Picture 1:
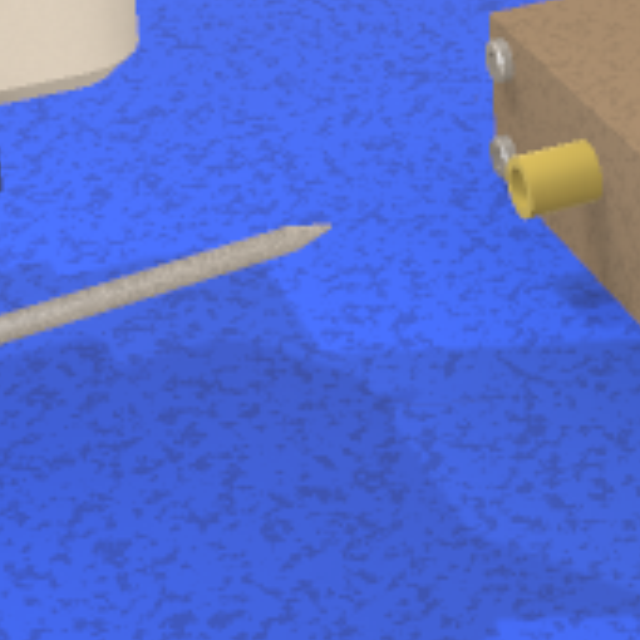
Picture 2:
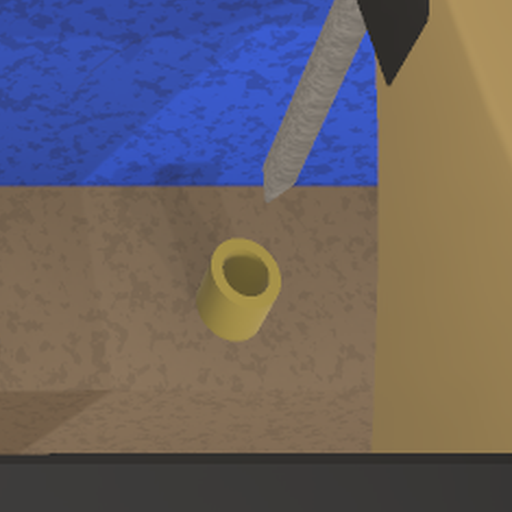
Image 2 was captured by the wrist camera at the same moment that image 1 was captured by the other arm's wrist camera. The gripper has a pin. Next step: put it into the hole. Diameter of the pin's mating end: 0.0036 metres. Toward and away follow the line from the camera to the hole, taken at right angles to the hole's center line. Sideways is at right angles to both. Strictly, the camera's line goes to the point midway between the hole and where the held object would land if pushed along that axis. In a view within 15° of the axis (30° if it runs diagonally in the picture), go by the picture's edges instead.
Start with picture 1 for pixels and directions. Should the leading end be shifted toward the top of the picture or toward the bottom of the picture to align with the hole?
Down
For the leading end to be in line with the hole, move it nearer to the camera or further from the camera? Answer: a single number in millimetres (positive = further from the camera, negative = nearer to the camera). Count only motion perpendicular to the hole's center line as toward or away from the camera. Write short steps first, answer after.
Picture 1: leading end at (330, 226), hole at (519, 188)
Picture 2: leading end at (267, 200), hole at (246, 272)
Let g be the gap along the axis, d the offset away from picture 1's camera, and s the offset downward in picture 1
s ≈ -1.3 mm
In picture 1 it looks 25.6 mm out along the axis: 0.94 g + 0.33 d = 25.6
In picture 2 it looks 7.8 mm out along the axis: 0.46 g + 0.82 d + 0.34 s = 7.8
Solving: g = 29.5 mm, d = -6.5 mm
So: +6.5
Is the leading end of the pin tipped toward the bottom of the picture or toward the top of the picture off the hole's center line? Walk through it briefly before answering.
Leading end at (330, 226)
30 mm back along its center line: (110, 295)
If it were straight, that would be at (110, 282)
The difference has a component of 12.9 px toward the bottom of the picture
At about 7.76 px/mm, that's 12.9 / 7.76 = 1.7 mm
Its rear end leans asin(1.7 / 30) = 3° that way, so its leading end points toward the top of the picture
So: Up
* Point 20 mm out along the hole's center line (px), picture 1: (386, 222)
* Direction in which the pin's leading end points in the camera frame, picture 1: [0.91, -0.26, 0.32]
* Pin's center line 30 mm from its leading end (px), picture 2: (346, 24)
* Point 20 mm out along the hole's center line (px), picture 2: (281, 201)
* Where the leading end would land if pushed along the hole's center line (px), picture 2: (216, 307)
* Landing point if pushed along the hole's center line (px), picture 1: (532, 175)
